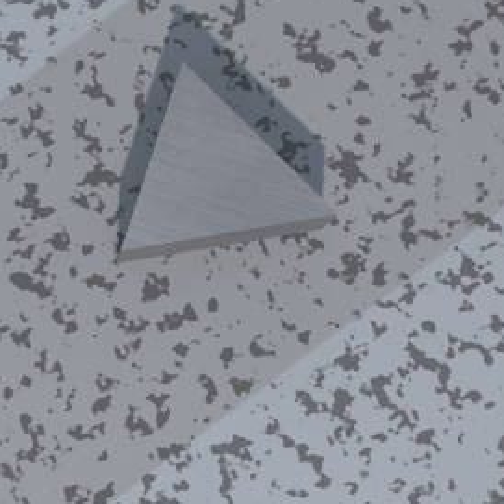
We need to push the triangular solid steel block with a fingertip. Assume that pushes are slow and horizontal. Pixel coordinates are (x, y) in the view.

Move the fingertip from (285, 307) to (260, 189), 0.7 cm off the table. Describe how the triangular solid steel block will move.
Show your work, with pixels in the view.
In the view, it goes mostly up.
The center of mass is at (208, 183).
The push's line passes right of the center of mass.
Pushing up, right of the center of mass, turns it counterclockwise.
Answer: It slides, and turns counterclockwise by about 35° (seen from above).
